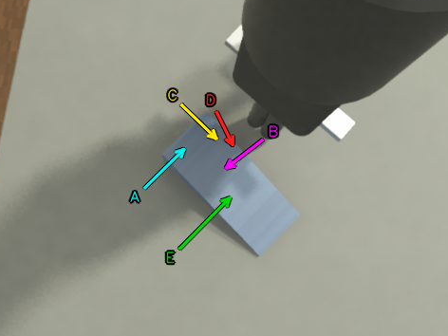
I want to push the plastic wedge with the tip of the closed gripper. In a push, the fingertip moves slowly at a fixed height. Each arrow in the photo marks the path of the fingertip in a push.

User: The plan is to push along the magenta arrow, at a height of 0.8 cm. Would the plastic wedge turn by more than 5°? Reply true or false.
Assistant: false
